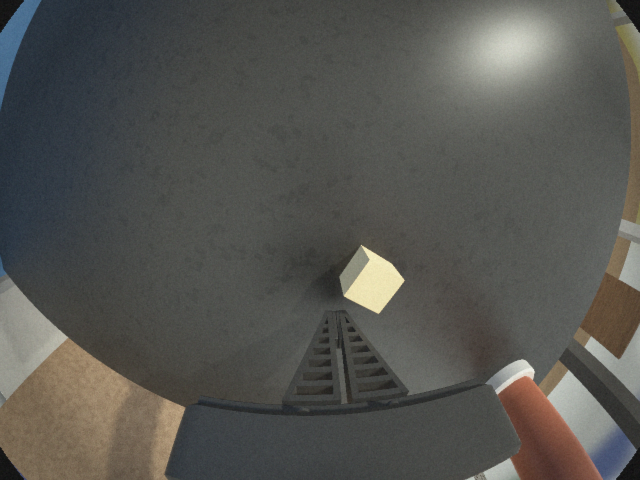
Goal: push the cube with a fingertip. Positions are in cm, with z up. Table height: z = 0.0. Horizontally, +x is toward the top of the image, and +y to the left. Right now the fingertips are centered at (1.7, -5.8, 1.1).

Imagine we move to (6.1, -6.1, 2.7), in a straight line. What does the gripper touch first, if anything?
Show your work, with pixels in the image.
Path of the gripper's tip: (335, 315) to (345, 257)
Height above the table: 1.1 cm to 2.7 cm
After 1.5 cm, a finger hits the cube at (354, 301).
Answer: The cube
